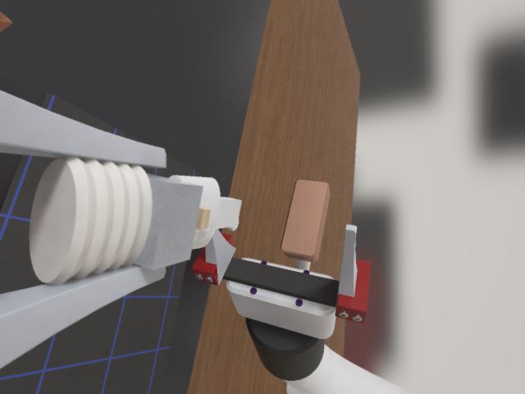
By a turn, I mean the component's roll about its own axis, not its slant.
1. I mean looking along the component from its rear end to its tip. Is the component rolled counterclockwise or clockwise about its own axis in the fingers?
clockwise

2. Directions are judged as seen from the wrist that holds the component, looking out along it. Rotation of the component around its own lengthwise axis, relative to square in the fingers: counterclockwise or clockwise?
clockwise

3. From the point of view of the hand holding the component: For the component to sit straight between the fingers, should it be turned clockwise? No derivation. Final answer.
no

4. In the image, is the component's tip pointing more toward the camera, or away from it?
away
